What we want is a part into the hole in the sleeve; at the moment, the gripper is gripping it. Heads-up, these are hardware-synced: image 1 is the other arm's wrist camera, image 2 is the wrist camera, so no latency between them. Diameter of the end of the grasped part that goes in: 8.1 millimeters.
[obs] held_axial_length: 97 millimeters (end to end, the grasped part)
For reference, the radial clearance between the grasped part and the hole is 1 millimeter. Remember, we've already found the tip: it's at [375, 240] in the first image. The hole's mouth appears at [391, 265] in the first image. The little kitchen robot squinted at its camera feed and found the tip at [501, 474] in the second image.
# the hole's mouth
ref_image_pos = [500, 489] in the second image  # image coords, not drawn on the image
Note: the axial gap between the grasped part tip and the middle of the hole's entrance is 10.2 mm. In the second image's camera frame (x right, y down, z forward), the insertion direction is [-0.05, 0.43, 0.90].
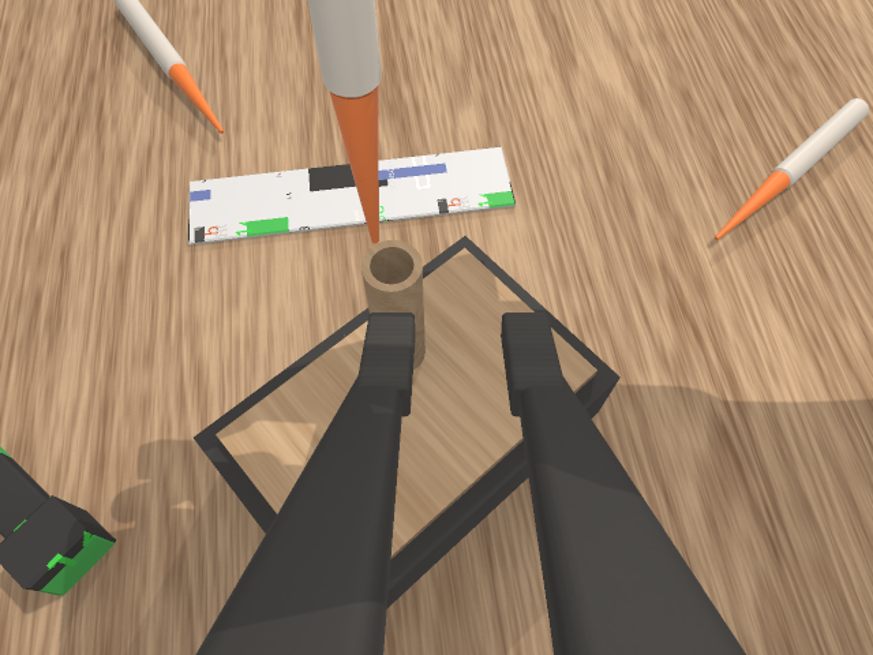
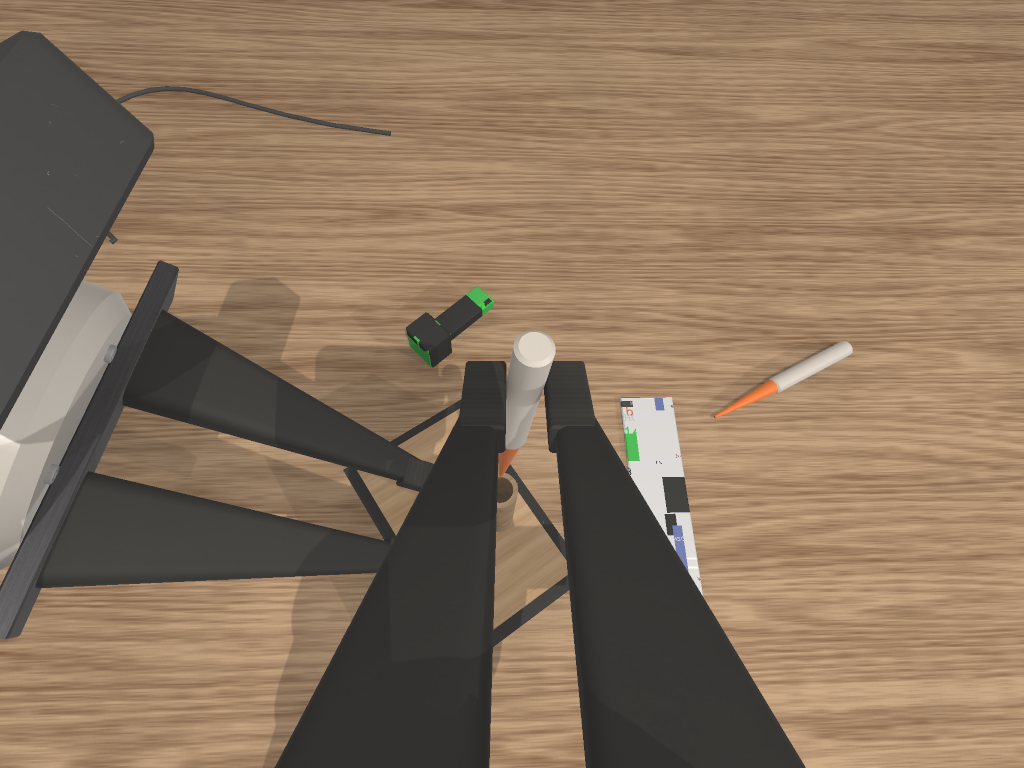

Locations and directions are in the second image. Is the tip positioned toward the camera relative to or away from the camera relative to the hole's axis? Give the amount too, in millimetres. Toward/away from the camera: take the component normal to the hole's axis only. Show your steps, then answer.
The second image: tip at [501, 474], hole at [500, 489]
The first image: tip at [375, 240], hole at [391, 265]
Let g be the gap along the axis, d the offset away from the second image's camera, and s the offset to the right in the second image
s ≈ -0.2 mm
In the second image it looks 5.5 mm out along the axis: 0.26 g + 0.97 d = 5.5
In the first image it looks 5.6 mm out along the axis: 0.54 g + 0.08 d + 0.83 s = 5.6
Solving: g = 10.2 mm, d = 2.9 mm
Answer: Away, 2.9 mm
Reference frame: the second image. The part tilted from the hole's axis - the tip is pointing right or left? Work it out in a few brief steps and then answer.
Tip at [501, 474]
50 mm back along its center line: [514, 425]
If it were straight, that would be at [506, 425]
The difference has a component of 8.2 px right
At about 3.44 px/mm, that's 8.2 / 3.44 = 2.4 mm
Its tail end leans asin(2.4 / 50) = 3° that way, so its tip points left
Answer: Left
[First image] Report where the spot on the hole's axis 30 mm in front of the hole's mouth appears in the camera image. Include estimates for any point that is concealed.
[382, 177]
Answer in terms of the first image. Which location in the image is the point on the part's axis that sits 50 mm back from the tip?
[345, 31]
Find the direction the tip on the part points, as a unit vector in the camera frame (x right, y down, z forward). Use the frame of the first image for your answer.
[0.00, 0.49, 0.87]
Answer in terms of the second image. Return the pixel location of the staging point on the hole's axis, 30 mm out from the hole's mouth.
[502, 466]
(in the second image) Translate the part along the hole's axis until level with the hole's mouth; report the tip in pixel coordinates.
[500, 482]
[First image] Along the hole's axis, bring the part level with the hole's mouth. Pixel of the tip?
[378, 266]
